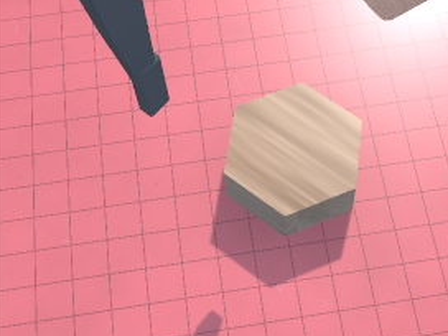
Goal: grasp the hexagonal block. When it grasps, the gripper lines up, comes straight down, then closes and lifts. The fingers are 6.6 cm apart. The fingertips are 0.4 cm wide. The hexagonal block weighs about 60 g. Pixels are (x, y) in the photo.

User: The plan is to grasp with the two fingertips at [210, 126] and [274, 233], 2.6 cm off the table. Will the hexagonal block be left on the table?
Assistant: Yes
